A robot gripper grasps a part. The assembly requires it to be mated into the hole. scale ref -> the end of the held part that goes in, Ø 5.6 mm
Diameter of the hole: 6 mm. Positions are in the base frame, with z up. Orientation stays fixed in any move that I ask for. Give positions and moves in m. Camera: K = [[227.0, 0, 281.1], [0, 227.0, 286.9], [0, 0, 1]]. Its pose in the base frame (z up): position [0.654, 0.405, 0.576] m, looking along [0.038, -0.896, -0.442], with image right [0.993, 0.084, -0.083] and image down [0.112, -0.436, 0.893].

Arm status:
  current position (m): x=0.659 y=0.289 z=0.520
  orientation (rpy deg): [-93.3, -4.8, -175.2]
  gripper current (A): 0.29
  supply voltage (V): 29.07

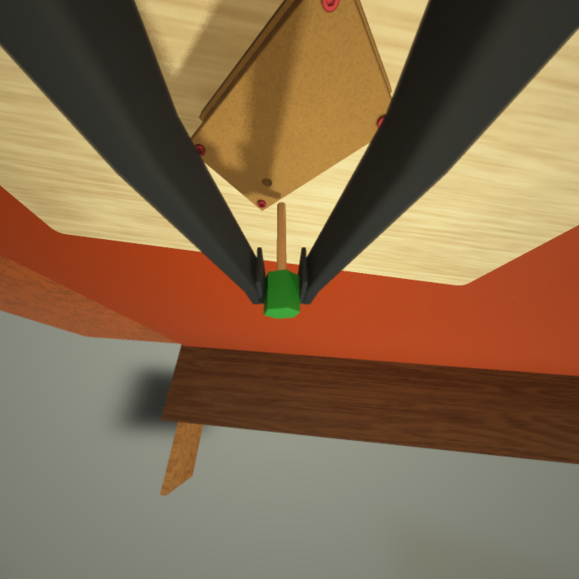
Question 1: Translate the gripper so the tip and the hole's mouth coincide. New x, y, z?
x=0.649 y=0.299 z=0.514
